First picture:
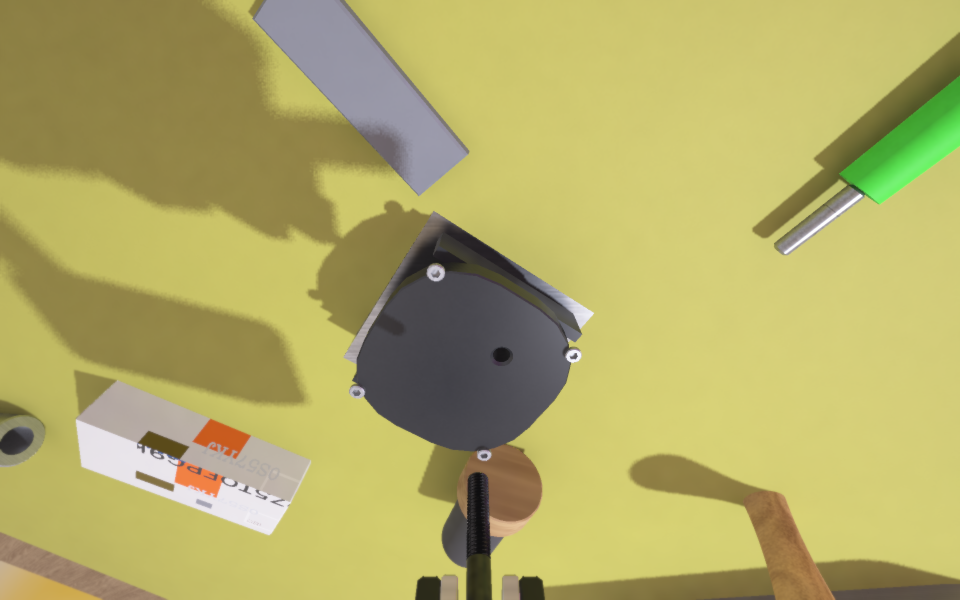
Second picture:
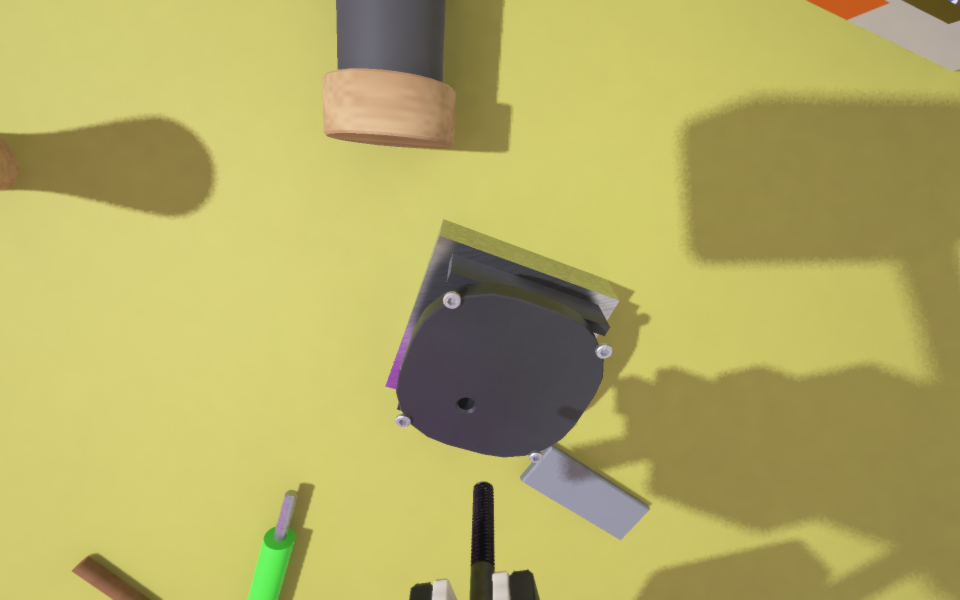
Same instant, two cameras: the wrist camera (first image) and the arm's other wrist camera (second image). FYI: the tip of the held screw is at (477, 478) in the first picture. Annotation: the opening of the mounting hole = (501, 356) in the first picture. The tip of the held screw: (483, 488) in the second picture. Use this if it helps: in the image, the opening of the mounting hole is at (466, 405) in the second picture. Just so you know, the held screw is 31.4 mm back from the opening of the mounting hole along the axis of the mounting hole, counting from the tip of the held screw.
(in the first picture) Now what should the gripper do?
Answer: Swing the held screw's tail end 3° nearer to the camera, pivoting on its tip. Move the held screw 6 mm to the right and 7 mm nearer to the camera. Then guide it straight in.
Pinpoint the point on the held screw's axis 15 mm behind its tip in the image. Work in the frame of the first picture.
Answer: (478, 558)
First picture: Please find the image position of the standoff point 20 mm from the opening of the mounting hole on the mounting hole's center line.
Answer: (505, 409)
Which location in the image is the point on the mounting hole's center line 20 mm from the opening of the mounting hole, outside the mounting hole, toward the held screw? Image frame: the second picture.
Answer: (464, 467)
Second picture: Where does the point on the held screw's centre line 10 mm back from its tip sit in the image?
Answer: (482, 537)
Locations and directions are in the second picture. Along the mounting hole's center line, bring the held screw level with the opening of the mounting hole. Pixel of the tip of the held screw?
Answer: (481, 382)
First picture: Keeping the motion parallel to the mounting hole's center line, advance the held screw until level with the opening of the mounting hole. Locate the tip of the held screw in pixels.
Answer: (478, 379)
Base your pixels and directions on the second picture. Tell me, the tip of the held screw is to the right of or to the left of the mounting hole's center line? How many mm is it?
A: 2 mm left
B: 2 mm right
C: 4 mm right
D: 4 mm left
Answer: C
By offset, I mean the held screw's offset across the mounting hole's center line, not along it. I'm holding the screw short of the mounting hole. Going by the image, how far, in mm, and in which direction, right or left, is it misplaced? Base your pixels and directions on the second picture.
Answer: 4 mm, right
